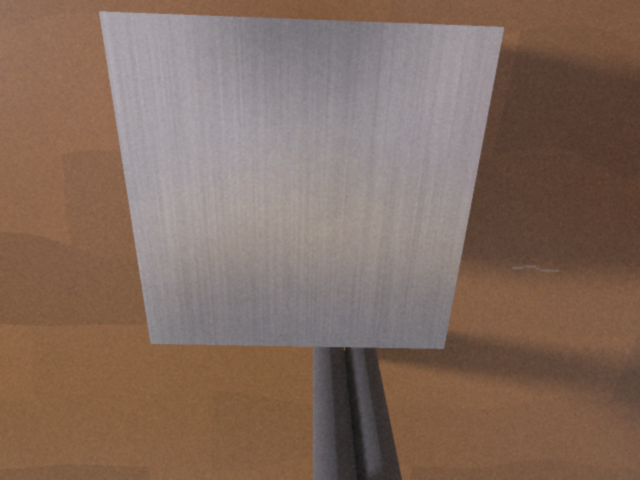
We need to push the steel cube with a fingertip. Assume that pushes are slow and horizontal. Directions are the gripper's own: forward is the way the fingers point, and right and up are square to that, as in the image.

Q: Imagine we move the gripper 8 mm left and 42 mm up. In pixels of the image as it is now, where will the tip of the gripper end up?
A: (316, 198)

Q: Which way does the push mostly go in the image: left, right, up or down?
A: up

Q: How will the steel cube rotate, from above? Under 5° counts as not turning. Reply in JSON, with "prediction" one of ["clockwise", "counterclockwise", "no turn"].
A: {"prediction": "no turn"}

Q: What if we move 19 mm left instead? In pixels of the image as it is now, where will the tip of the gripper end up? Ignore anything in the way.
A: (270, 352)
